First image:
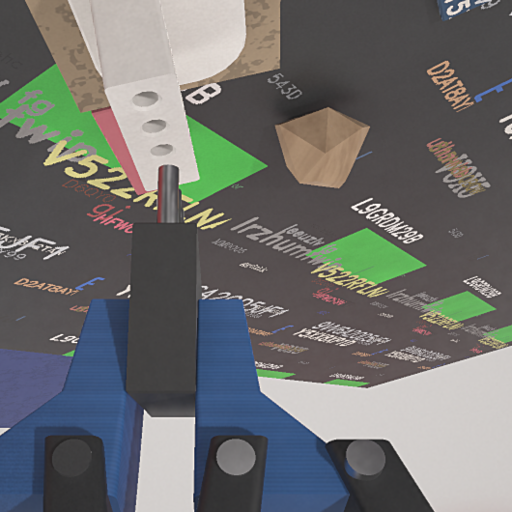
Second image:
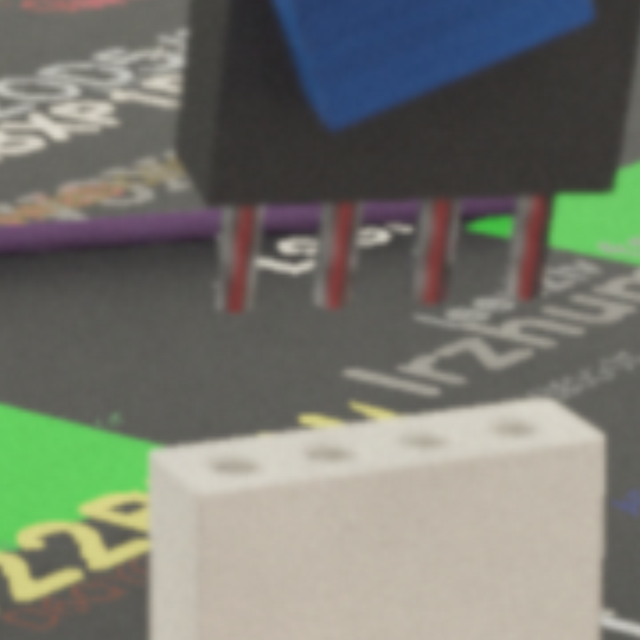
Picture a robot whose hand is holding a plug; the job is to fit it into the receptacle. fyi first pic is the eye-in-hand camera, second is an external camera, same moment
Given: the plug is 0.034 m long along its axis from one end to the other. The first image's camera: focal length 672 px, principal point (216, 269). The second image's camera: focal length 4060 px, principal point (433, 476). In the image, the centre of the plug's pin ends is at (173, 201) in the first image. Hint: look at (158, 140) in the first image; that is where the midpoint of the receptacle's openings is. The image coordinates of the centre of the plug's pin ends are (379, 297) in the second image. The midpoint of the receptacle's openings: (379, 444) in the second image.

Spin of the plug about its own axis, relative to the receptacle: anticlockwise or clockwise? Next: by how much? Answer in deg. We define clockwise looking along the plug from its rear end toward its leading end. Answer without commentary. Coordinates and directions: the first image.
Clockwise, 5 degrees
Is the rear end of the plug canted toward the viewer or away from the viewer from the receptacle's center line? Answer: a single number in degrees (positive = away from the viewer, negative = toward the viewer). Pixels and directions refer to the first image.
3
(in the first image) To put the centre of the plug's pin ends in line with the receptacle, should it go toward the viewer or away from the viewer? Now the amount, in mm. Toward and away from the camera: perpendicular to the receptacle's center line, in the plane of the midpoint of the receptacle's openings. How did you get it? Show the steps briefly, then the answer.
The first image: leading end at (173, 201), receptacle at (158, 140)
The second image: leading end at (379, 297), receptacle at (379, 444)
Let g be the gap along the axis, d the offset away from the first image's camera, and s the offset to the right in the first image
s ≈ 0.5 mm
In the first image it looks 10.2 mm out along the axis: 0.85 g + 0.53 d = 10.2
In the second image it looks -0.1 mm across the axis (right is positive): 0.94 d - 0.35 s = -0.1
Solving: g = 12.0 mm, d = 0.1 mm
Answer: Toward, 0.1 mm
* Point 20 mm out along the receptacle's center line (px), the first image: (179, 244)
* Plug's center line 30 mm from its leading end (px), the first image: (169, 379)
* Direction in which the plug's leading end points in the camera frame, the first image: [0.00, -0.95, 0.30]
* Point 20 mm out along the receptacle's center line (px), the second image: (381, 199)
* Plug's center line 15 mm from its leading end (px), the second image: (402, 122)
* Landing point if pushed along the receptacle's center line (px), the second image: (378, 442)
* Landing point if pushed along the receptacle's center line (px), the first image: (161, 140)
